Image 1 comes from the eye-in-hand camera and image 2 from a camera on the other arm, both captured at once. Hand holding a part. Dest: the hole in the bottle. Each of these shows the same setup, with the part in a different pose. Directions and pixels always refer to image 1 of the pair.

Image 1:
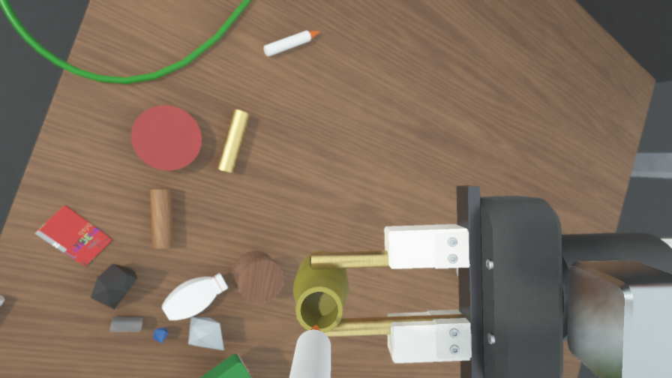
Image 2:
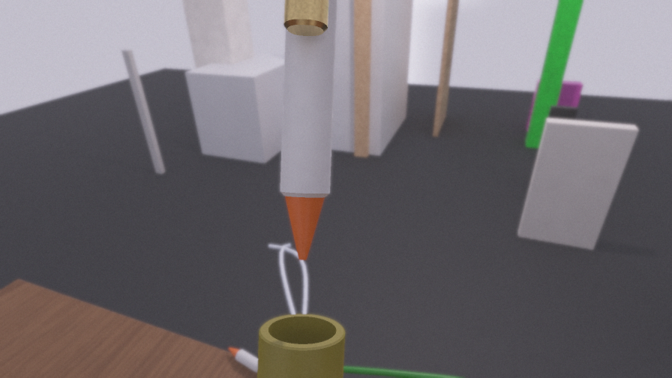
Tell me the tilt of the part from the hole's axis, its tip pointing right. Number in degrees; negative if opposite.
0.2

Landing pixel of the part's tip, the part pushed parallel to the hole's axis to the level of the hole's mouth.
[317, 312]

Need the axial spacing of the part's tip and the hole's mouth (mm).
17 mm

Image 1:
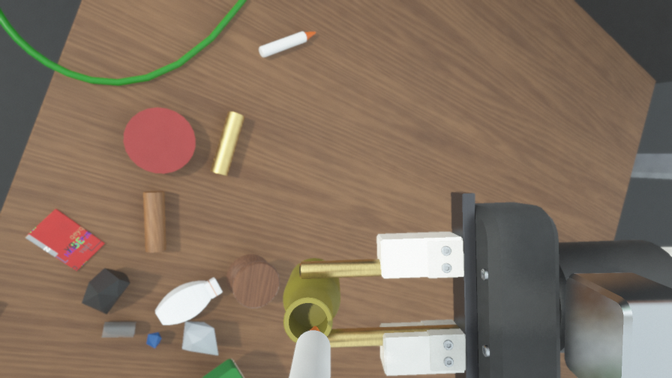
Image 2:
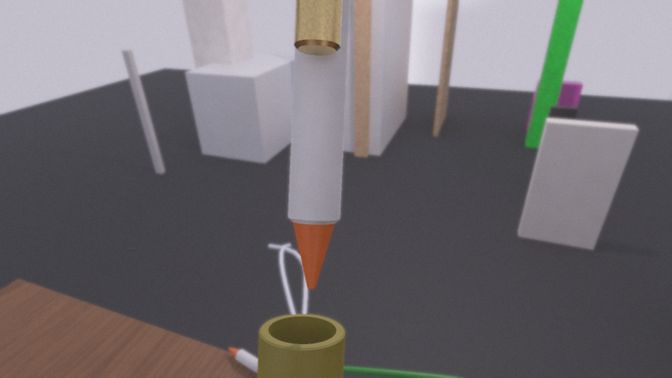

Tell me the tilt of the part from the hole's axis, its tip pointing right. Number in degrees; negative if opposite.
0.0

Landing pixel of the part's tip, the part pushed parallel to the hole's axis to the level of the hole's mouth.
[316, 317]

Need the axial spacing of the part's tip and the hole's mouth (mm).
12 mm

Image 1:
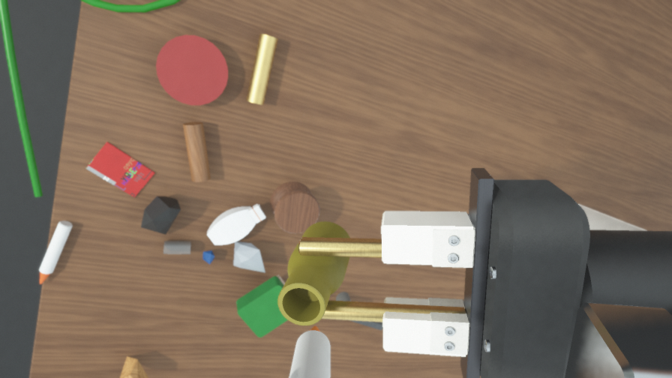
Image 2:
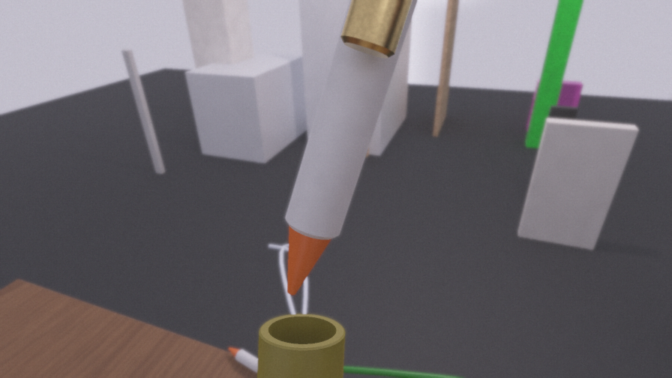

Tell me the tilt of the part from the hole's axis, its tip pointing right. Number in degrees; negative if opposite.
-4.1

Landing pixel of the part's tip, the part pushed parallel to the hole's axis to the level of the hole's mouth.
[320, 310]

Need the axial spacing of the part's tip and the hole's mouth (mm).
12 mm

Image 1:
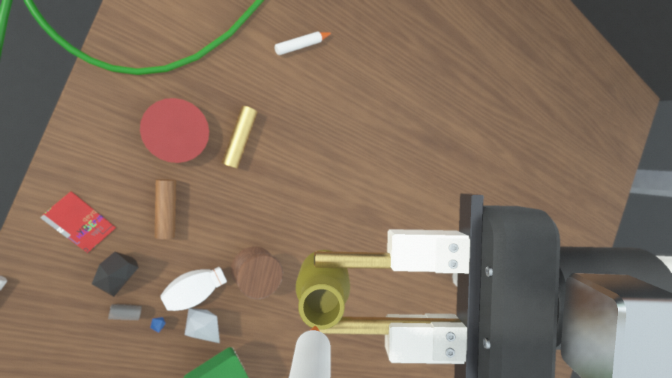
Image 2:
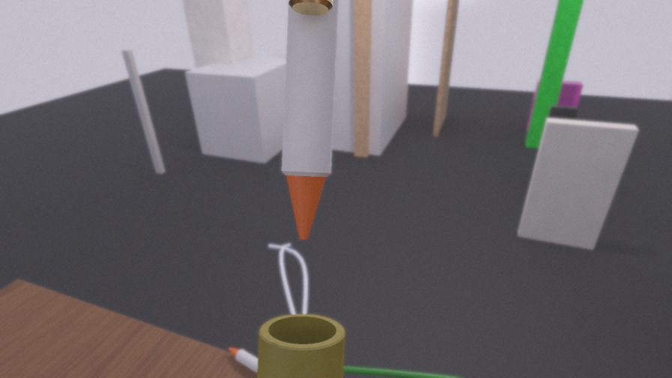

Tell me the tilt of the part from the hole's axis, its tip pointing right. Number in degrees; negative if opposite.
0.0

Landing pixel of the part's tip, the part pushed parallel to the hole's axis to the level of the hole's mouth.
[317, 309]

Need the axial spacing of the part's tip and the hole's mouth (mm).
22 mm

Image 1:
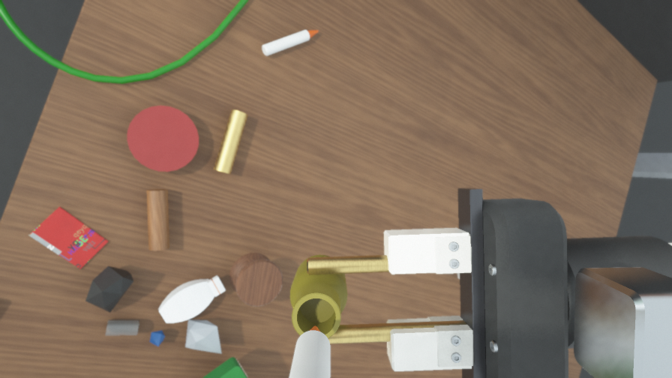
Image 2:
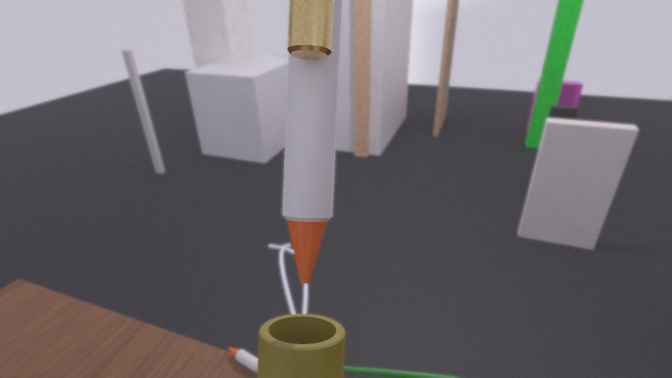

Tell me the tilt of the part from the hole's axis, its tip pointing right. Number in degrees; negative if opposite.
0.0

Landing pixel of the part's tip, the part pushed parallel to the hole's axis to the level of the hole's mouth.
[316, 317]

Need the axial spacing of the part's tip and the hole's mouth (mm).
12 mm

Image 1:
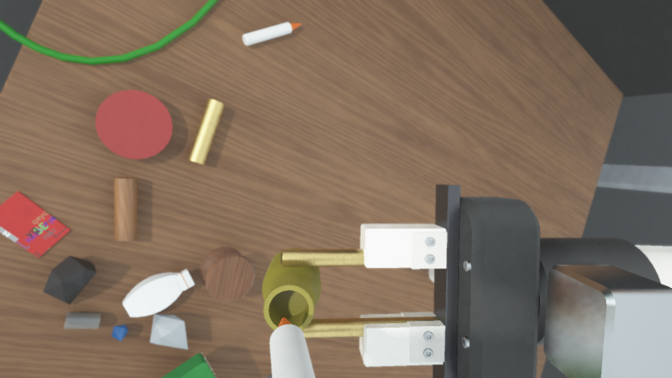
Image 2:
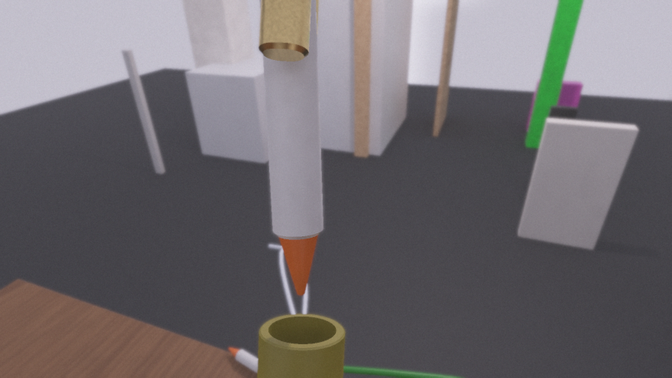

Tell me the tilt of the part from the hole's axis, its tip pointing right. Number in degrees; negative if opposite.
-8.3

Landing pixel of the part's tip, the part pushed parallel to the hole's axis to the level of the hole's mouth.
[285, 312]

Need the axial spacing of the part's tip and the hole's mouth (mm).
8 mm
